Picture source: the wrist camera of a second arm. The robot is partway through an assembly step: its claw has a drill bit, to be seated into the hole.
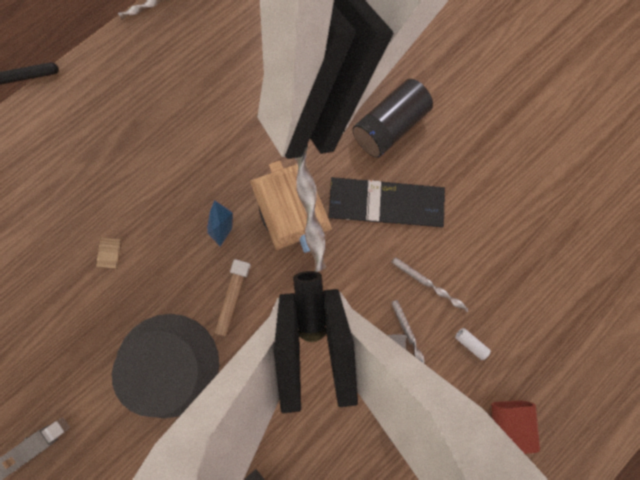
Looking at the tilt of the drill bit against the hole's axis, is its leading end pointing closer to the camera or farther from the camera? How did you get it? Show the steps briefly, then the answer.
If it were straight, the drill bit would be seen about 68° from end-on
It's seen about 78° from end-on
Its back end leans 78 - 68 = 10° farther from the camera, so its leading end points closer to the camera
=> Closer

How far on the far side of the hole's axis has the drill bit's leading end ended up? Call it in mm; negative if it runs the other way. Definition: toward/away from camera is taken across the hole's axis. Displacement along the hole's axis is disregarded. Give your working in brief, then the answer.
Leading end at (320, 268), hole at (307, 276)
Gap along the axis ≈ 5.4 mm
Pushed straight in, it lands at (321, 284)
Its miss has a component of 9.0 px closer to the camera
Scale that way ≈ 1.18 px/mm
Offset = 9.0 / 1.18 = 7.6 mm
=> -7.6

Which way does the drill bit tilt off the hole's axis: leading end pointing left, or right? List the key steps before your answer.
Leading end at (320, 268)
30 mm back along its center line: (304, 177)
If it were straight, that would be at (313, 177)
The difference has a component of 8.8 px left
At about 3.22 px/mm, that's 8.8 / 3.22 = 2.7 mm
Its back end leans asin(2.7 / 30) = 5° that way, so its leading end points right
=> Right
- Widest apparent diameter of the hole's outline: 20 px
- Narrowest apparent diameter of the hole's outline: 8 px
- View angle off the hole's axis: 67 degrees
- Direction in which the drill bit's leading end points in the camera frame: [0.17, 0.98, 0.14]
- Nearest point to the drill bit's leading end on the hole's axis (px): (306, 261)
